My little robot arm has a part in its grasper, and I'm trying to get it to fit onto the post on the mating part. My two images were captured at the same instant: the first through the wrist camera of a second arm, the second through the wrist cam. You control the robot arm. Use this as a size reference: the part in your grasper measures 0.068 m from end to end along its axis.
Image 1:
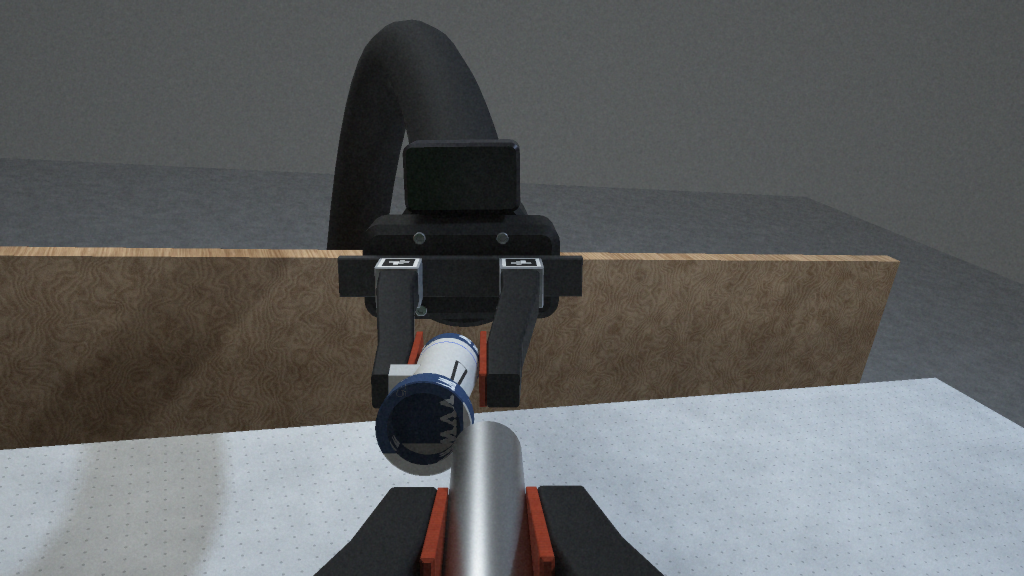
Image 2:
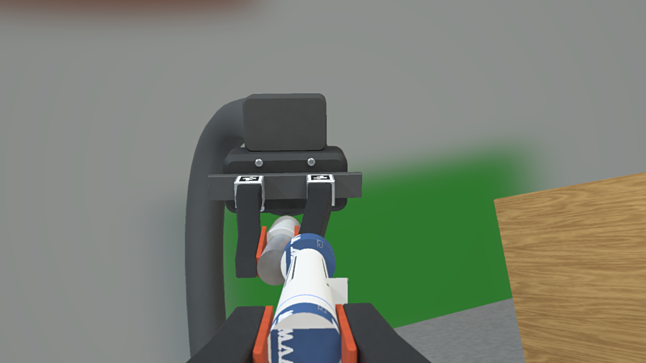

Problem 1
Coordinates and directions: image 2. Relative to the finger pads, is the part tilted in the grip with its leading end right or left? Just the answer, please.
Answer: right
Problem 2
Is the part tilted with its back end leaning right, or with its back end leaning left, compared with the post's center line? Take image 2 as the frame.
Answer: left
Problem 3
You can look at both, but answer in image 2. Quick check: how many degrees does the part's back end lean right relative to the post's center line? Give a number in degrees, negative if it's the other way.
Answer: -2
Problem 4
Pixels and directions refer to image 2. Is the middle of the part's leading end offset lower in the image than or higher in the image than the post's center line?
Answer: higher
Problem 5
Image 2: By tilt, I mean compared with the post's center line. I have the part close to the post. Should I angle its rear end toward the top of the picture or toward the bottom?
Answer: Top
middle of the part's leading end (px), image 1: (423, 429)
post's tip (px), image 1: (487, 453)
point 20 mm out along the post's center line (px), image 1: (487, 411)
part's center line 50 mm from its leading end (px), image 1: (444, 376)
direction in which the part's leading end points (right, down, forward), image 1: [0.00, 0.09, -1.00]
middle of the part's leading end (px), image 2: (308, 258)
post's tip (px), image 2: (275, 267)
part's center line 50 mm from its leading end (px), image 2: (305, 316)
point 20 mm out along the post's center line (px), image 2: (271, 277)
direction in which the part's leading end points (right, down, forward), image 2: [-0.01, -0.16, 0.99]
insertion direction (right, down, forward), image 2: [-0.04, 0.00, 1.00]
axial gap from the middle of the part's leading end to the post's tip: 3.3 mm
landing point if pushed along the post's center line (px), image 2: (308, 256)
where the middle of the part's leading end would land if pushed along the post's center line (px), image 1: (422, 436)
